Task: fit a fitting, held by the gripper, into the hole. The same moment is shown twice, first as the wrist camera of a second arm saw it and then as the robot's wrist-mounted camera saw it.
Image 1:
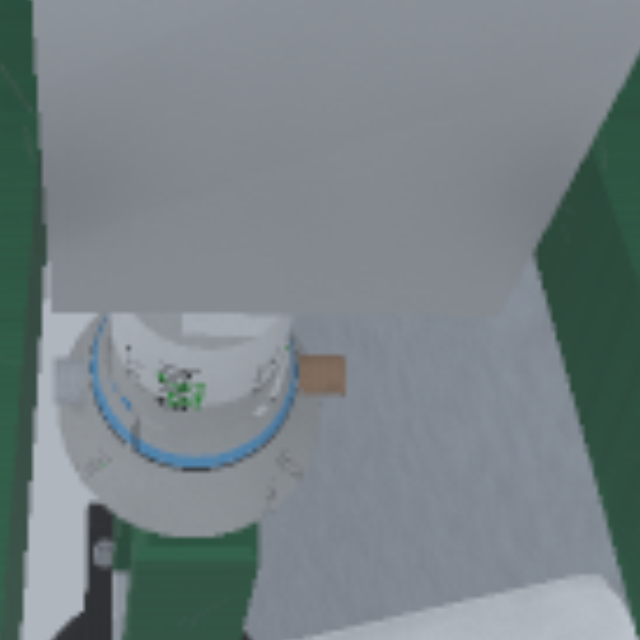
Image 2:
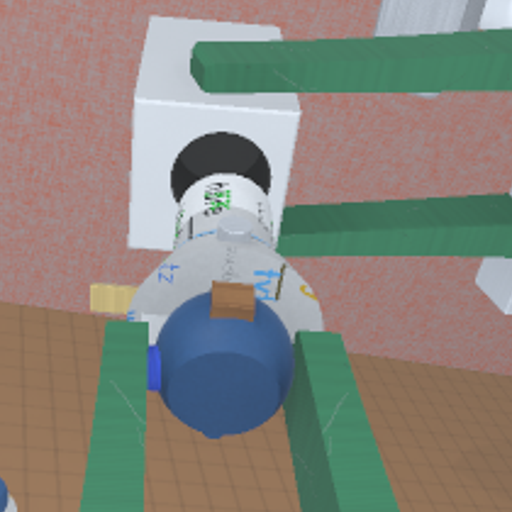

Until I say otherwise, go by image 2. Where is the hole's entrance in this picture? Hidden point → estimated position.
(220, 181)
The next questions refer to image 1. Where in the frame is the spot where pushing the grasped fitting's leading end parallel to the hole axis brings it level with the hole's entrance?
(221, 154)
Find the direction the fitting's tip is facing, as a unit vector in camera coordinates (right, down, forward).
[0.03, -0.58, -0.82]
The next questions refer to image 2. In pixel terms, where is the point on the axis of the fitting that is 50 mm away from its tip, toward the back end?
(223, 368)
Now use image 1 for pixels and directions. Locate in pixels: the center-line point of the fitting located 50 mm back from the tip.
(186, 427)
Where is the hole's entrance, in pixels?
(251, 153)
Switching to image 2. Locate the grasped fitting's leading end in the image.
(224, 215)
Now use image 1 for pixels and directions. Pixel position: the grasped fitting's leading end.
(206, 262)
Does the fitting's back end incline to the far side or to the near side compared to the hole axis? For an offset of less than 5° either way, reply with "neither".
neither
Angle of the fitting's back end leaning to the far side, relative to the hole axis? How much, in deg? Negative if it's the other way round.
1
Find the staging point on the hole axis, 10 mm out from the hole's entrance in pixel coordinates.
(242, 206)
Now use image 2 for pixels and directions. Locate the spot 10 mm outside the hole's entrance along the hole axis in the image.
(221, 201)
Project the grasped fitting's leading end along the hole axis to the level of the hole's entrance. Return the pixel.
(222, 170)
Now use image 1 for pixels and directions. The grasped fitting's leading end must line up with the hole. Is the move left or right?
Right
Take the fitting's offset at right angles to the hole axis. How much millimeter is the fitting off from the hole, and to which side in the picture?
3 mm to the left
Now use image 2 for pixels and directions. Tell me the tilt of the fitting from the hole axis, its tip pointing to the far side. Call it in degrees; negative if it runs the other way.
0
